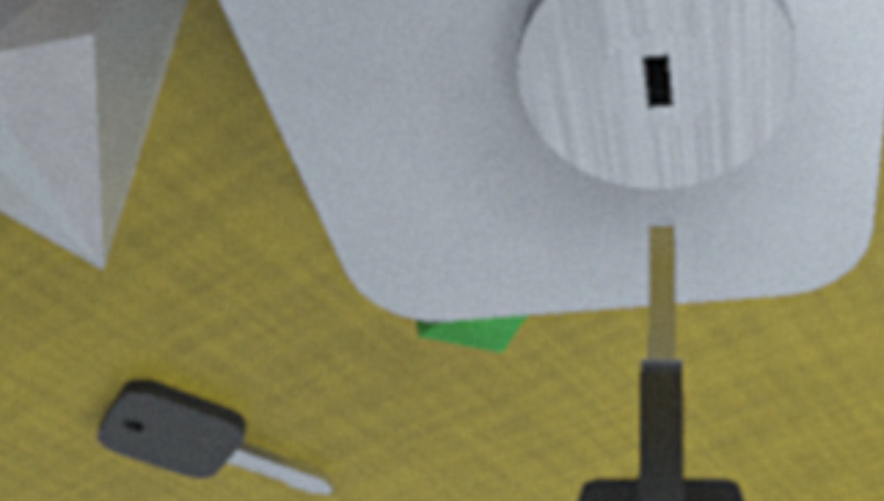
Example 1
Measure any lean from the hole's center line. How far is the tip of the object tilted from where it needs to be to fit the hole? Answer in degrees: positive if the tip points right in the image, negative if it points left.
+2°

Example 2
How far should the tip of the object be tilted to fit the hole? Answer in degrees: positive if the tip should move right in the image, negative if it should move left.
-2°

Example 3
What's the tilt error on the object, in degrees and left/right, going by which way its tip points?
2° right

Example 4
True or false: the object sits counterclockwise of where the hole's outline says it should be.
False.

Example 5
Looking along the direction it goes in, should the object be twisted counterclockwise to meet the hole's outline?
Yes.

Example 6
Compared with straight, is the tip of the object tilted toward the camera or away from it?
The tip is tilted 4° toward the camera.

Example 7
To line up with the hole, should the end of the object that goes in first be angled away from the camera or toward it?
away
